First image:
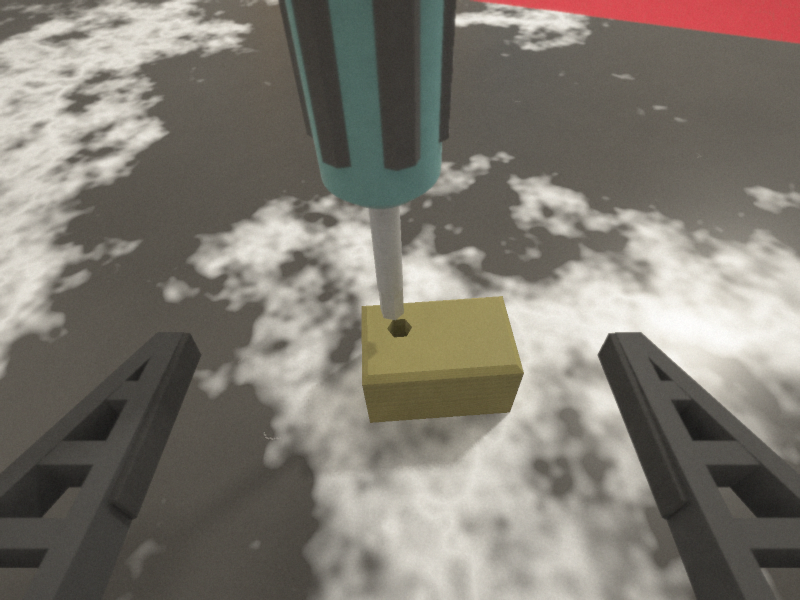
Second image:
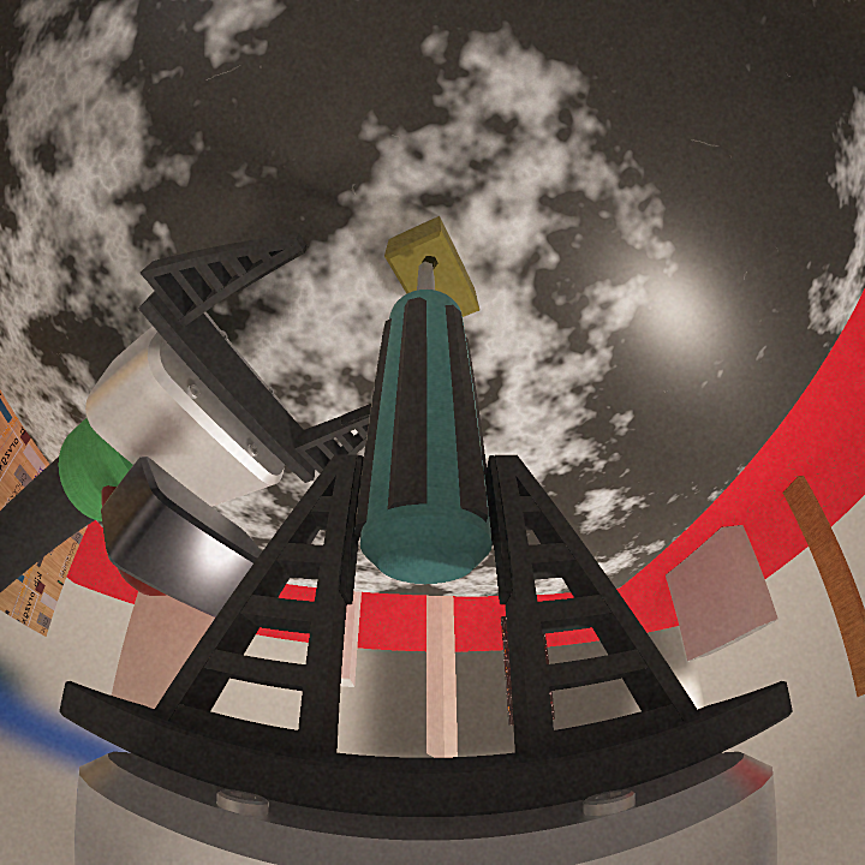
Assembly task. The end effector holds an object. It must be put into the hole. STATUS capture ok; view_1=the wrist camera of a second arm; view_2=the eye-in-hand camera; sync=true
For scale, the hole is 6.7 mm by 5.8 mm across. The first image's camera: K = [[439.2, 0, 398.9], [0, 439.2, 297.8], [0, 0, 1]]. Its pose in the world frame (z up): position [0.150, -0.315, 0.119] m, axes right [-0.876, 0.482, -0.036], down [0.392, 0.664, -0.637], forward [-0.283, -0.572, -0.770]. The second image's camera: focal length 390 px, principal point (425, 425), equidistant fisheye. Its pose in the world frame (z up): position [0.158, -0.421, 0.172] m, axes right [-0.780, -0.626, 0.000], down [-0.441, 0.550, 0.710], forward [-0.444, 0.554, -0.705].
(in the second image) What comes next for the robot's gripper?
Roll the object 18.0° anticlockwise, as seen from its rear end. Shift the object 1.5 mm to the right and 1.0 mm further from the camera. Then slide it straight in.
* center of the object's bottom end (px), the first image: (392, 311)
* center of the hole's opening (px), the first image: (399, 328)
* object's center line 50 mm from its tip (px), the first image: (377, 122)
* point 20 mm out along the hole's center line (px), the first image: (396, 277)
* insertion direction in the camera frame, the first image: [0.04, 0.64, 0.77]
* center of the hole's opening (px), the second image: (429, 262)
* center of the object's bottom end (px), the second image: (426, 268)
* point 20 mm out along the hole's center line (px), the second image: (430, 283)
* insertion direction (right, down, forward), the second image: [0.00, -0.71, 0.70]
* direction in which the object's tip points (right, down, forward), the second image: [0.00, -0.71, 0.70]
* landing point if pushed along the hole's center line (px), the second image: (426, 260)
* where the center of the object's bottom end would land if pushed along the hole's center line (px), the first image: (393, 331)
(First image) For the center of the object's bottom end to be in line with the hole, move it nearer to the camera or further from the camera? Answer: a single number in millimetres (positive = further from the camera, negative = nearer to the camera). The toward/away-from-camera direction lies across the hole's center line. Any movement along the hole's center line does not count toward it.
+0.9
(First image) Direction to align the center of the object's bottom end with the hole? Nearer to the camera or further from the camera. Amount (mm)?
further, 0.9 mm
